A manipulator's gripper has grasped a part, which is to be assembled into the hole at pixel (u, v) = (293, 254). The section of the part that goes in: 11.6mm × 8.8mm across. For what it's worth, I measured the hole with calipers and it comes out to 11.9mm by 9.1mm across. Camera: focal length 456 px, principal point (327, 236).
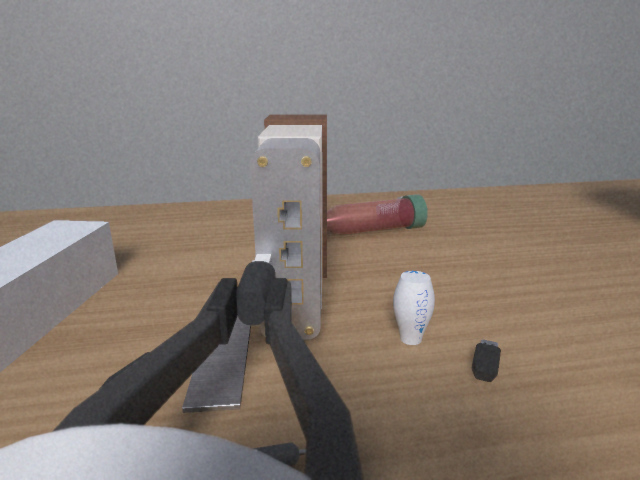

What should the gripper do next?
Shift the part 11.6 mm right and 8.4 mm towards the camera. Then slide it straight in.
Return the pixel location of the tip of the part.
(264, 265)
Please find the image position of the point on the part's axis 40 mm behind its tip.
(251, 308)
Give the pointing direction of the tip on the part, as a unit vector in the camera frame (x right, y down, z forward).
[0.00, -0.35, 0.94]
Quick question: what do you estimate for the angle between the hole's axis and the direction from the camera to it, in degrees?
23°
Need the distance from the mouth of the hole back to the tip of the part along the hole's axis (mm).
0.2 mm
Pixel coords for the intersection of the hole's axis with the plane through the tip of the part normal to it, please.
(293, 254)
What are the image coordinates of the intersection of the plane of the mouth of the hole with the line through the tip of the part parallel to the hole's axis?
(264, 265)
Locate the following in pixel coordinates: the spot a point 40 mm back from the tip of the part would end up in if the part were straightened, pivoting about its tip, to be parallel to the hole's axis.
(251, 308)
